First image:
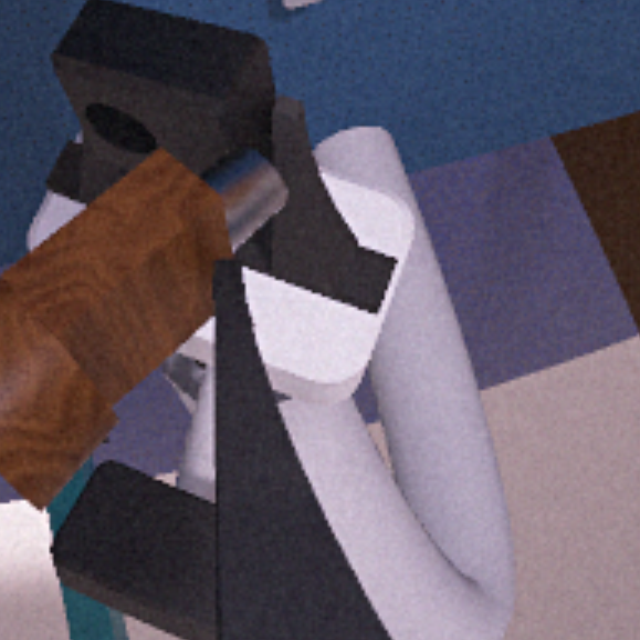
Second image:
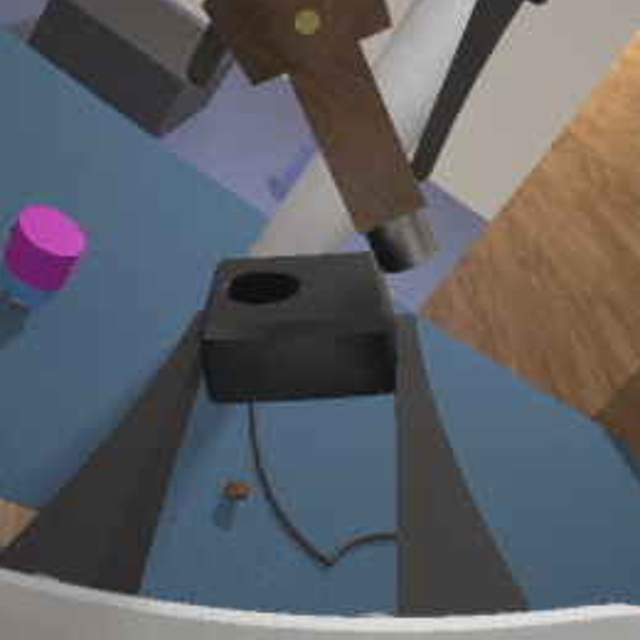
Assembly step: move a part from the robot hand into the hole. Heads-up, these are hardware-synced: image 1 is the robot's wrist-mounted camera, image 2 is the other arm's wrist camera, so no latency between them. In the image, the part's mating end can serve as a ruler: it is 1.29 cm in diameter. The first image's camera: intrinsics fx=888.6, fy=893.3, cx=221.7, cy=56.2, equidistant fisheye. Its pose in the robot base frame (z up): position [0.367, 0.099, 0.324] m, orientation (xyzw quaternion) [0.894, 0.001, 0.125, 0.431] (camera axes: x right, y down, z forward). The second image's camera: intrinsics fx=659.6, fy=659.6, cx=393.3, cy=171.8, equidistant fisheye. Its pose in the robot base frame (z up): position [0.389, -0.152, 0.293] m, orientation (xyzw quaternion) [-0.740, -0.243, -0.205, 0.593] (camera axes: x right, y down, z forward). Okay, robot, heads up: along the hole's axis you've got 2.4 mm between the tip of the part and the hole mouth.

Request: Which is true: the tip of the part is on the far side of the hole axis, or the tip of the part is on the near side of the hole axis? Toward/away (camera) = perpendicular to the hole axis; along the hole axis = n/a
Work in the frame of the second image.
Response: far side
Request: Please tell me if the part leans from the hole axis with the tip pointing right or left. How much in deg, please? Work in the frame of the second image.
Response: right, 21 deg
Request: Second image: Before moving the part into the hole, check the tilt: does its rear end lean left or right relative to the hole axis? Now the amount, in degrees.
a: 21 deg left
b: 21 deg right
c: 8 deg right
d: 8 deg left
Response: a
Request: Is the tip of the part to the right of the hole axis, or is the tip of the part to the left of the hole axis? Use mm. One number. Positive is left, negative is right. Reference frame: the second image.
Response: -30
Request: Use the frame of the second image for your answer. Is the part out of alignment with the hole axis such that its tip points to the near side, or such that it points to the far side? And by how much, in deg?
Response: near side, 5 deg
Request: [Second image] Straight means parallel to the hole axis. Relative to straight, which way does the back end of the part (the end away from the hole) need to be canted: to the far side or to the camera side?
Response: Camera side
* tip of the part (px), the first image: (260, 174)
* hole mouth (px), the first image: (119, 130)
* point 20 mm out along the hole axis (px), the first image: (67, 220)
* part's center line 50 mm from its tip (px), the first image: (24, 374)
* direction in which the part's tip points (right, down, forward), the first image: [0.72, -0.56, 0.42]
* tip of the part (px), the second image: (409, 258)
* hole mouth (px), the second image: (262, 286)
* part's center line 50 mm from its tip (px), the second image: (309, 26)
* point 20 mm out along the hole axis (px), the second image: (253, 189)
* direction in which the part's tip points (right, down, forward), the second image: [0.38, 0.90, 0.23]
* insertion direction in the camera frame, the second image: [0.01, 0.96, 0.29]
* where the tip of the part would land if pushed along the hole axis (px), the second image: (409, 268)
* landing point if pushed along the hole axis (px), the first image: (266, 162)
